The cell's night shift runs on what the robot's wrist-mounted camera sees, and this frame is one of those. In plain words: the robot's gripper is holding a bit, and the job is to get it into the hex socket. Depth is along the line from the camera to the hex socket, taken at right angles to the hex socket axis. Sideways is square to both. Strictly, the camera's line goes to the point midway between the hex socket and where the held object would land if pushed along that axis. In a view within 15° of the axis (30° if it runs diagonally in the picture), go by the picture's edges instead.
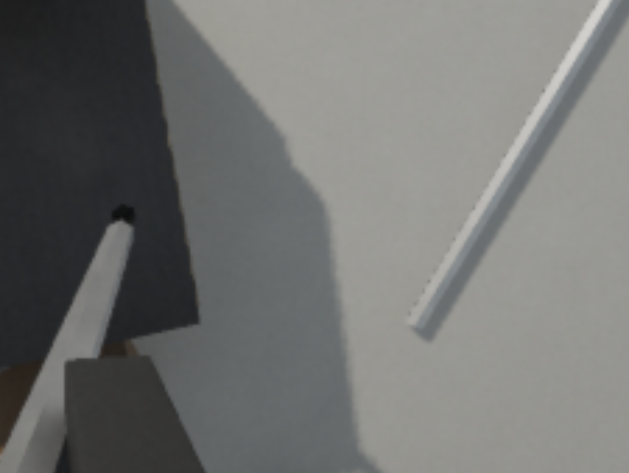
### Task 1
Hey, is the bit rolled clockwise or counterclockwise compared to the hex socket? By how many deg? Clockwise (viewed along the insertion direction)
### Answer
Hard to tell from this view: somewhere between 20° clockwise and 9° counterclockwise. I'd look again from closer, or from another side.
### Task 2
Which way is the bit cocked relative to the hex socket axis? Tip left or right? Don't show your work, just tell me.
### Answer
right
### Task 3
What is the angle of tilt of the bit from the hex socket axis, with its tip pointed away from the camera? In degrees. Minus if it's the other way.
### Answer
15
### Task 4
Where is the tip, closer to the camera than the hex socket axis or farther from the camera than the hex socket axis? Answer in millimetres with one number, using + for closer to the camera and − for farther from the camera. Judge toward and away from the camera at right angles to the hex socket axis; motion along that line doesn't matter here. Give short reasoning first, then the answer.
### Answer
Tip at (120, 233), hex socket at (123, 216)
Gap along the axis ≈ 10.1 mm
Pushed straight in, it lands at (109, 204)
Its miss has a component of 15.7 px closer to the camera
Scale that way ≈ 6.75 px/mm
Offset = 15.7 / 6.75 = 2.3 mm
Answer: 2.3
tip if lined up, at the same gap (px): (135, 245)
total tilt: 17°
